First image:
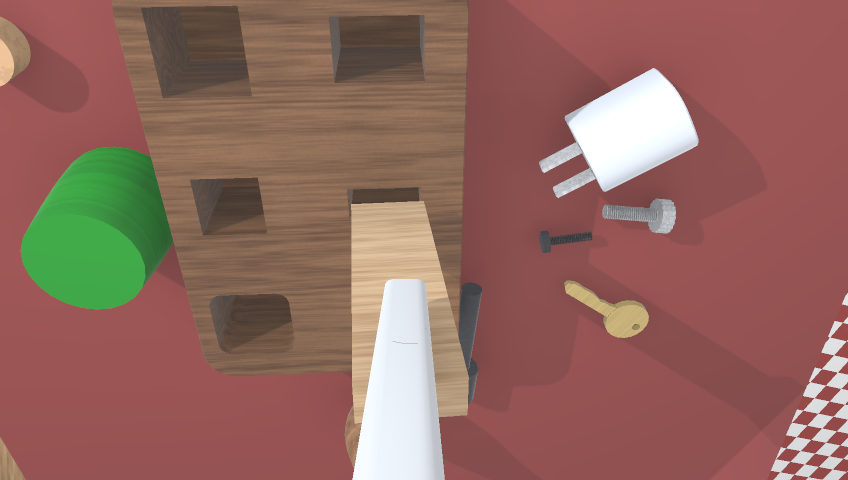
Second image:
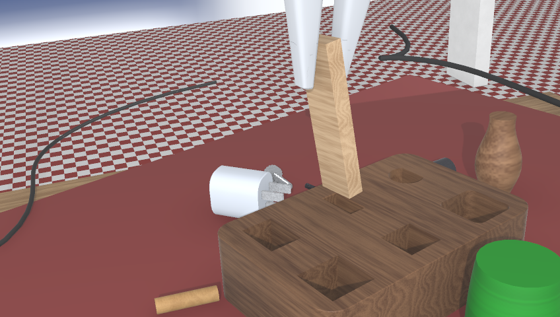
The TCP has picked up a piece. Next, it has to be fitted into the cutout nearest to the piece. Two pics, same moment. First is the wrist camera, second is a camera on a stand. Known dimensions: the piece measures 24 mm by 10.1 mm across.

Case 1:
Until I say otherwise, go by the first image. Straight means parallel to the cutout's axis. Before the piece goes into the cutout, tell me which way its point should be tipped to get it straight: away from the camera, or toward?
Toward
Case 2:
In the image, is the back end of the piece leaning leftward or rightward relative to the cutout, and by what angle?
Rightward, 2.7°
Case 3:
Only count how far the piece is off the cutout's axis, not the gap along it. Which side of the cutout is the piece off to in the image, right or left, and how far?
Right, 0.9 mm
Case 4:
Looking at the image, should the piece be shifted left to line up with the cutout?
Yes
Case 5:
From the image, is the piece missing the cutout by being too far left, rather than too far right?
No
